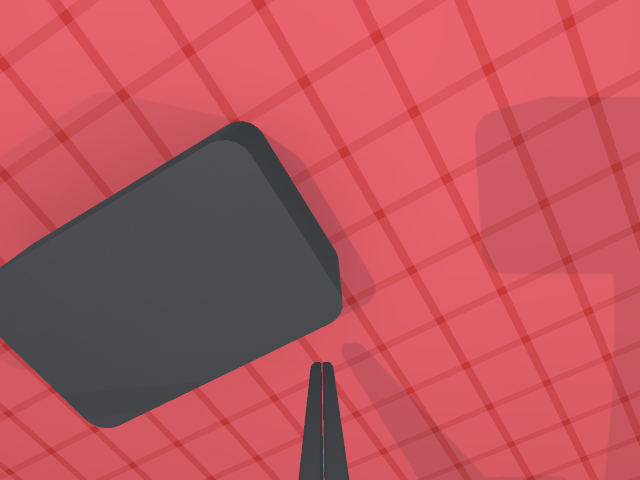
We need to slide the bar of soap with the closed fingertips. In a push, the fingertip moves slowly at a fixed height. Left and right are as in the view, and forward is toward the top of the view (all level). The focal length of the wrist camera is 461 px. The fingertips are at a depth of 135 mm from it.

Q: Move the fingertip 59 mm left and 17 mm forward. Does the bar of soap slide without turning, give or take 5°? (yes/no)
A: no
